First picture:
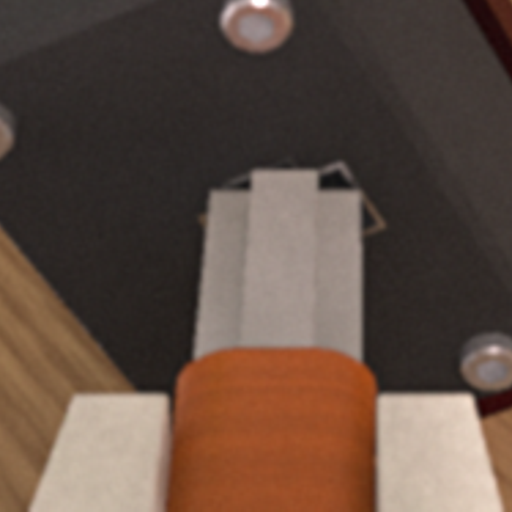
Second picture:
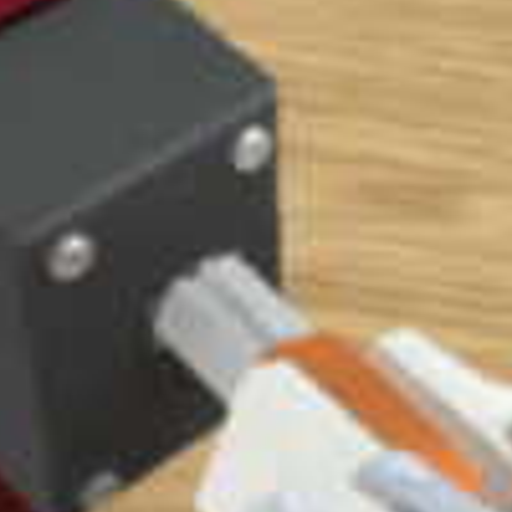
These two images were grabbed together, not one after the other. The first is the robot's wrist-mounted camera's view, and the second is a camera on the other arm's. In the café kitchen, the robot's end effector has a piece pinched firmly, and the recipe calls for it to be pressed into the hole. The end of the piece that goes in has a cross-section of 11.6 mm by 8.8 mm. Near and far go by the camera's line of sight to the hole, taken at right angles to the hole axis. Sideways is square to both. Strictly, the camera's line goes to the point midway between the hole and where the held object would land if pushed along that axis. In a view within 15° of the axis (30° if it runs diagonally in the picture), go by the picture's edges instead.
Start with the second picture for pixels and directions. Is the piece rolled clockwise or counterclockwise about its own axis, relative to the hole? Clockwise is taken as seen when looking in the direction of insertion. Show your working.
Across its tip, its midline runs from x=186, y=325 to x=213, y=264
Matched to the hole, that would run from x=200, y=319 to x=199, y=270
So it's rolled about 27° clockwise
=> Clockwise
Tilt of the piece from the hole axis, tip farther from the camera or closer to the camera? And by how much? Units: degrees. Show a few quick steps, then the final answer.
Tip at x=199, y=295
10 mm back along its center line: x=254, y=350
If it were straight, that would be at x=256, y=346
The difference has a component of 1.2 px farther from the camera
At about 4.48 px/mm, that's 1.2 / 4.48 = 0.3 mm
Its rear end leans asin(0.3 / 10) = 2° that way, so its tip points closer to the camera
=> Closer, 2°
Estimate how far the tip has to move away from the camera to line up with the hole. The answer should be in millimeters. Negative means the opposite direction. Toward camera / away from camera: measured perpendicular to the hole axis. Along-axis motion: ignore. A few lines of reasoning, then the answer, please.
The second picture: tip at x=199, y=295, hole at x=198, y=299
The first picture: tip at x=286, y=217, hole at x=292, y=221
Let g be the gap along the axis, d the offset away from the second picture's camera, and s the offset downward in the second picture
s ≈ -0.4 mm
In the second picture it looks -0.2 mm out along the axis: 0.85 g + 0.53 d = -0.2
In the first picture it looks -0.5 mm across the axis (right is positive): 0.83 d - 0.56 s = -0.5
Solving: g = 0.3 mm, d = -0.9 mm
=> +0.9
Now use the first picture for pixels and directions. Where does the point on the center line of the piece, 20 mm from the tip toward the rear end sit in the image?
x=274, y=480
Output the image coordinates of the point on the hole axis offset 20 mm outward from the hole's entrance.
x=282, y=473
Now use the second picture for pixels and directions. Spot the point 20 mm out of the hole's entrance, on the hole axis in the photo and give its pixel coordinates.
x=313, y=404
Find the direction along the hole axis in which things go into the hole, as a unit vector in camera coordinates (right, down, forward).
[-0.69, -0.55, 0.47]
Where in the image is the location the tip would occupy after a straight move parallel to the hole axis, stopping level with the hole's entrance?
x=197, y=293
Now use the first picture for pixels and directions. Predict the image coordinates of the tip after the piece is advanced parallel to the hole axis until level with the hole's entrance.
x=286, y=213
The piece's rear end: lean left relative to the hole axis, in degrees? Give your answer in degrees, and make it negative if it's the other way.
0
